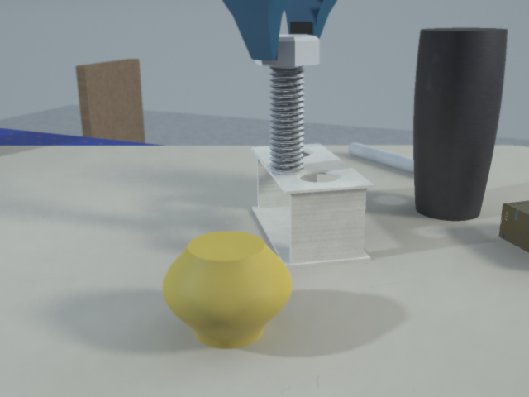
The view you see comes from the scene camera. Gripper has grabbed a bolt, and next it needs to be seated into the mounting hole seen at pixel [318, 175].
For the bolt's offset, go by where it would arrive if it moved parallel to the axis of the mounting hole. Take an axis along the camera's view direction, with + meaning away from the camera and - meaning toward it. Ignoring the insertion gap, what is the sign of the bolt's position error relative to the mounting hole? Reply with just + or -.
+

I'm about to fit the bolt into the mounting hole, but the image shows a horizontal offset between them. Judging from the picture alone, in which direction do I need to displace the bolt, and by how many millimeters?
Right, 18 mm.

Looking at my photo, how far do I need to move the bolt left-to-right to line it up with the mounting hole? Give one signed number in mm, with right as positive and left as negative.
+18 mm
